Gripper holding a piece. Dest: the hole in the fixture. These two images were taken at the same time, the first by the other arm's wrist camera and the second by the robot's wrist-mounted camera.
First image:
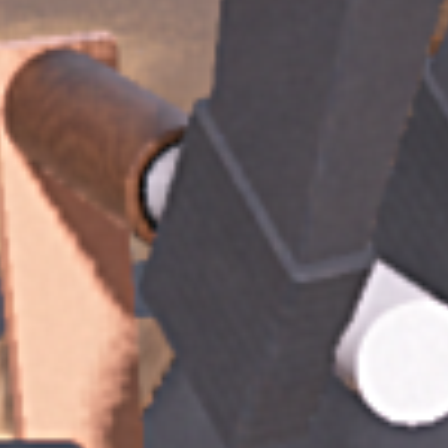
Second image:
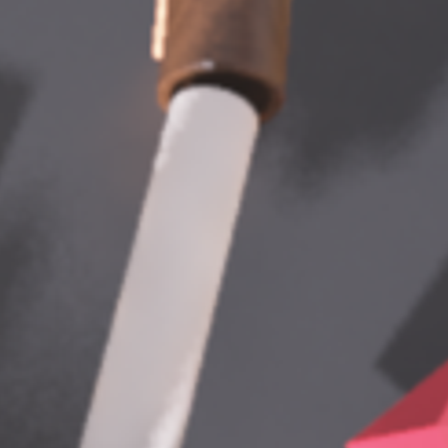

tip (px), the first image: (193, 191)
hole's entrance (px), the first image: (189, 192)
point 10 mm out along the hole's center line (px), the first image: (223, 214)
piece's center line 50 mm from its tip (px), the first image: (311, 282)
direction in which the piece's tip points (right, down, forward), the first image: [-0.38, -0.33, 0.87]
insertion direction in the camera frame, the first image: [-0.51, -0.38, 0.77]
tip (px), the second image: (213, 117)
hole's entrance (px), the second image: (220, 100)
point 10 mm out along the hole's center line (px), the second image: (215, 171)
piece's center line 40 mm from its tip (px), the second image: (143, 395)
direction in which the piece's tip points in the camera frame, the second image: [0.23, -0.92, 0.31]
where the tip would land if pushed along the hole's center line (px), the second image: (215, 95)
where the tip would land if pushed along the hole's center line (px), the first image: (183, 184)
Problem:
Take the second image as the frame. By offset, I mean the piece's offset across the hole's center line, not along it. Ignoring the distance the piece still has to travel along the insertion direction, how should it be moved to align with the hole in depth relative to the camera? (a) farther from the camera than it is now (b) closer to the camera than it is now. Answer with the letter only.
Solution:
a
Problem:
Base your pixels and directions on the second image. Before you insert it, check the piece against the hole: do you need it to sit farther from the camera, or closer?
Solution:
Farther
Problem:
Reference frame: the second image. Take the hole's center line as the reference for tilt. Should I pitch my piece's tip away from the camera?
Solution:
No.
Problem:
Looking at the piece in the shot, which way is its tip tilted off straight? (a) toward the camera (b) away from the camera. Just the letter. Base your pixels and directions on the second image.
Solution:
b
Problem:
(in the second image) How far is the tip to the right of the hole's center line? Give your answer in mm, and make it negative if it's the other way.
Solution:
-0.7
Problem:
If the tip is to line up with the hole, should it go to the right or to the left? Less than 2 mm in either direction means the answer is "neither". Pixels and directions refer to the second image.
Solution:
neither
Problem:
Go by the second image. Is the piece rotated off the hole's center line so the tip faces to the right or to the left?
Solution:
right
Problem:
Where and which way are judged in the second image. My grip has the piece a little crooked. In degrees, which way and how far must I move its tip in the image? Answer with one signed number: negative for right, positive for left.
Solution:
8°
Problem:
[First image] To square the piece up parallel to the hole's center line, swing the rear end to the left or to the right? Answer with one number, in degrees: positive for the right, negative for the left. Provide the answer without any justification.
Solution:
8
